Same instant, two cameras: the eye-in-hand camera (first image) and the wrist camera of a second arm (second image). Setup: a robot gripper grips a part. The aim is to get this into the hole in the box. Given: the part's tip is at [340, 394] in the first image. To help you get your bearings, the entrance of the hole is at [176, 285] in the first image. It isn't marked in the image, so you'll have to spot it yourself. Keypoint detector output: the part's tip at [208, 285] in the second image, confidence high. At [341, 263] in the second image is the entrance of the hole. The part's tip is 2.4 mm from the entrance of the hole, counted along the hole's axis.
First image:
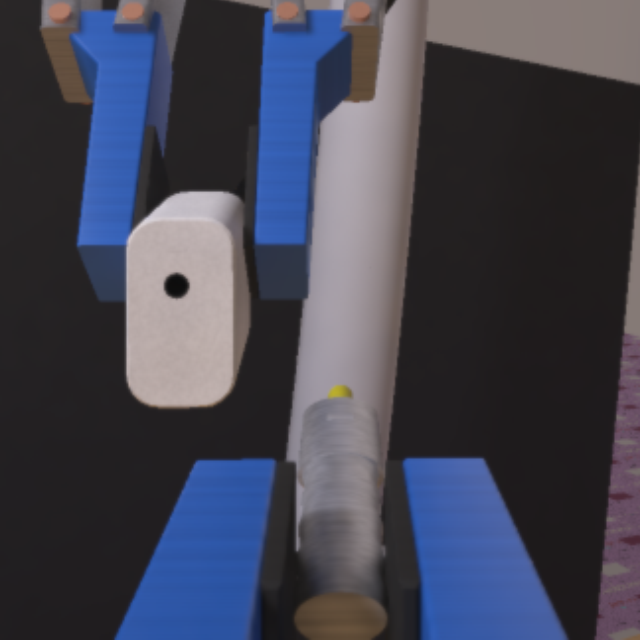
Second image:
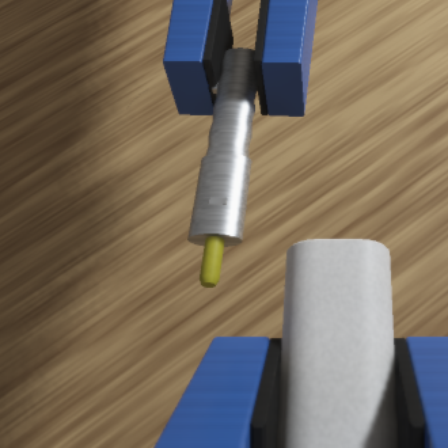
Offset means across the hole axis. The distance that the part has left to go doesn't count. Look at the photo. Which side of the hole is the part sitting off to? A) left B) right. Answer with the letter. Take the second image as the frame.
A
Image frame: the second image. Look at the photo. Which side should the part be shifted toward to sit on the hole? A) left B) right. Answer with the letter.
B
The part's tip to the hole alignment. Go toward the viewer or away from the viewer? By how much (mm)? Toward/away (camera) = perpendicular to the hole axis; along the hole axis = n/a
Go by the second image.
Toward, 20 mm
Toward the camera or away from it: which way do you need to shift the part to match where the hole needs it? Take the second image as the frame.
Toward
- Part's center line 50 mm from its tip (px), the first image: [340, 561]
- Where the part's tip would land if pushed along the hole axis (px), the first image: [340, 389]
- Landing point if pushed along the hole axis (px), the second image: [207, 297]
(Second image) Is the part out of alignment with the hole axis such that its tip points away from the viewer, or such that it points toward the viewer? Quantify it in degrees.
Toward, 2°
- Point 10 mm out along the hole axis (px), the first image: [166, 300]
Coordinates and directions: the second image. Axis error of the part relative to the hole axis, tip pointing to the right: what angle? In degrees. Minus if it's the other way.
-1
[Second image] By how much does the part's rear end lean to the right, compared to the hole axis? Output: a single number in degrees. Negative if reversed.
1
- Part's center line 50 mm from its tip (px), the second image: [237, 87]
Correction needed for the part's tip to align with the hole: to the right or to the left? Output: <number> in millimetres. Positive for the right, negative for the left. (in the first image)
-30
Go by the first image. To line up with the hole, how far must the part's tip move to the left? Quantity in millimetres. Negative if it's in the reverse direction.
30
